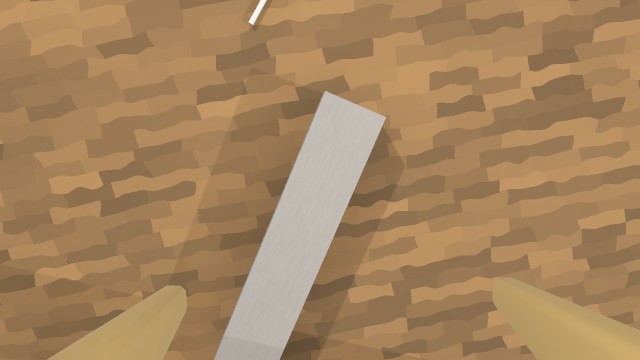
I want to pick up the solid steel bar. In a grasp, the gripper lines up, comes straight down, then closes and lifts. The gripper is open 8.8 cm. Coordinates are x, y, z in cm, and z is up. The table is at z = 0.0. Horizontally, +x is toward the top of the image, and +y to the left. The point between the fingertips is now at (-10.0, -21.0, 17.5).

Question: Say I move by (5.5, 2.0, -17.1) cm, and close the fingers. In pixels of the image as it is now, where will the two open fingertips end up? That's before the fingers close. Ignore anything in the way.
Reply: (226, 109) and (354, 109)

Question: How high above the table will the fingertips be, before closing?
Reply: 0.3 cm

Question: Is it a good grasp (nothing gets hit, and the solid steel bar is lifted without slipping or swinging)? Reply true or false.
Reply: false
